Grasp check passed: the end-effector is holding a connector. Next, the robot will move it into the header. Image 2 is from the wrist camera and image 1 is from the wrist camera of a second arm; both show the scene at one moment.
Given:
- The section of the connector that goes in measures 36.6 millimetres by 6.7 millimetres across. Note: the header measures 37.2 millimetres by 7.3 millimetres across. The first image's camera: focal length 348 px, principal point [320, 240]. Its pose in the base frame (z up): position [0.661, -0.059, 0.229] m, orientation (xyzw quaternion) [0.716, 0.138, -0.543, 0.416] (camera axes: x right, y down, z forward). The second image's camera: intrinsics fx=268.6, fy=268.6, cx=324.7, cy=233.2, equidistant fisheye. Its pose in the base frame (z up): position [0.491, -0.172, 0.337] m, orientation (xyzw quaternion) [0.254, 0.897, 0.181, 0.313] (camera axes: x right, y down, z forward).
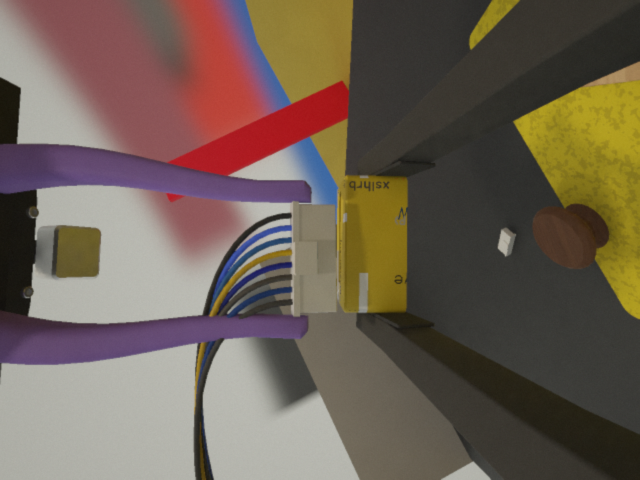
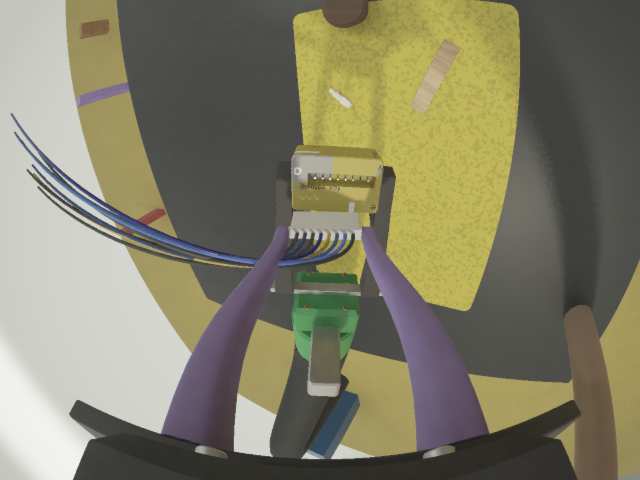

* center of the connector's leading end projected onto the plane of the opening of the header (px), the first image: [345, 257]
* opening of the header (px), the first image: [339, 237]
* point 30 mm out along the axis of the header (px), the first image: [266, 236]
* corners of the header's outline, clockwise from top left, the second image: [307, 172], [376, 176], [374, 188], [307, 185]
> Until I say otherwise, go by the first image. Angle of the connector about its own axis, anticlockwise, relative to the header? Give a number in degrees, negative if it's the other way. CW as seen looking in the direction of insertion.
2
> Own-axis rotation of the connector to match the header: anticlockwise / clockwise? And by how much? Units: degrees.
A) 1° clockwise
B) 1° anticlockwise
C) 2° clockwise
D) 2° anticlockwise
C
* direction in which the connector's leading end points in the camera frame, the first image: [0.98, 0.00, 0.22]
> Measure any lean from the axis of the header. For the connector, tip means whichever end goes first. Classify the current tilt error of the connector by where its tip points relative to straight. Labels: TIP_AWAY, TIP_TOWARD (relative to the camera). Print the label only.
TIP_AWAY
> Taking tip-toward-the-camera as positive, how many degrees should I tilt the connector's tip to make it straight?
10 degrees
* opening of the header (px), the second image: [341, 180]
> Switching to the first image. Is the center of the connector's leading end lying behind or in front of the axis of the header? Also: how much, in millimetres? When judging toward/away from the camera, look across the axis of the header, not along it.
in front, 20 mm
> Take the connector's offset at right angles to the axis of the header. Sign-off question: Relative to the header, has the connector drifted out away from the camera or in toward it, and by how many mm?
In toward the camera, 20 mm
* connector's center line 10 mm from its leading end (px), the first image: [305, 258]
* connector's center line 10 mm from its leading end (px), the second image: [325, 228]
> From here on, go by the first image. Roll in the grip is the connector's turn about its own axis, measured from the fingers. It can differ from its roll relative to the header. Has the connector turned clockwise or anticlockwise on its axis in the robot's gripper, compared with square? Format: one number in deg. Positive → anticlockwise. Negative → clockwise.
0
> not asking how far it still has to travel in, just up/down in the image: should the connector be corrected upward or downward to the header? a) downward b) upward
b
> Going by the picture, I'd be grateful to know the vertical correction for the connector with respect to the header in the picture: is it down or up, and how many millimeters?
Up, 8 mm
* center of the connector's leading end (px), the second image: [326, 216]
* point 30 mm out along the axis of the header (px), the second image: [344, 205]
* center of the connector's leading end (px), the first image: [334, 257]
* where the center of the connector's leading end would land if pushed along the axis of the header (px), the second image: [326, 212]
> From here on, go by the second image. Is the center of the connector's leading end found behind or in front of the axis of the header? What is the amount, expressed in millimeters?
behind, 20 mm
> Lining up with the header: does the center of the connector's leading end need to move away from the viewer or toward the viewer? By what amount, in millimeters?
toward, 20 mm
